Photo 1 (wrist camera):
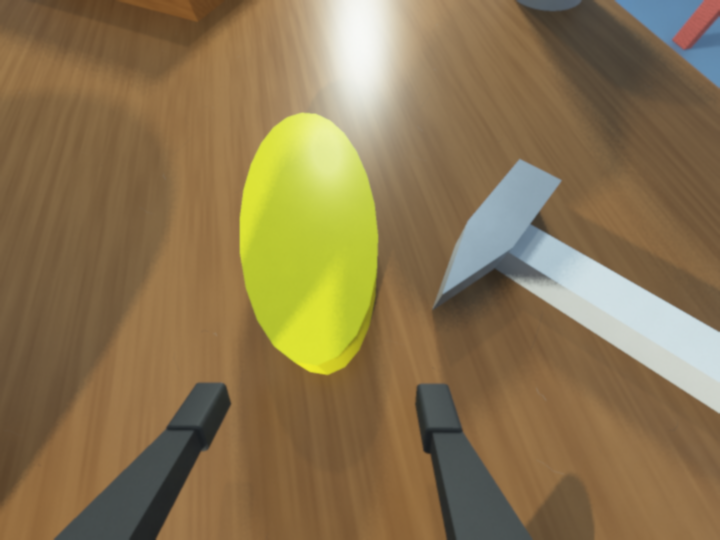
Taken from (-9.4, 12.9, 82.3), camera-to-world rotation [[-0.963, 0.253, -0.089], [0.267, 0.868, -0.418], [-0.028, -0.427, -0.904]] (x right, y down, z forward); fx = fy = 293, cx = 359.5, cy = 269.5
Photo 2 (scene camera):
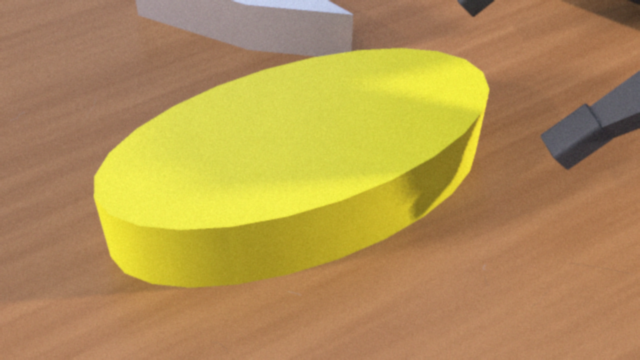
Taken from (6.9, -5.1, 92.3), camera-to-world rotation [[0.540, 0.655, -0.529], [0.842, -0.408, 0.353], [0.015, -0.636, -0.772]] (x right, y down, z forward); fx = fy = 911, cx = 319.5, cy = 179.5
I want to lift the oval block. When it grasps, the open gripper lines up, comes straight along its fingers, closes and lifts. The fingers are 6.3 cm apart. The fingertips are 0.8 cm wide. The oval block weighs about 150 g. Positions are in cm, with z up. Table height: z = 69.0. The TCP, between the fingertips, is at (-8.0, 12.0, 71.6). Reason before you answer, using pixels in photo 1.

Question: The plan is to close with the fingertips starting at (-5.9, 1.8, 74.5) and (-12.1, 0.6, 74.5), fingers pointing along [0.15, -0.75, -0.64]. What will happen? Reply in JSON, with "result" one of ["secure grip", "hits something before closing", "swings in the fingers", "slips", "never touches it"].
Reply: Open fingertips: (199, 129) and (346, 78)
Their height above the table: 5.5 cm
Way in: clear.
Between the pads: nothing. They close 3.0 cm to the side of it.
Answer: {"result": "never touches it"}
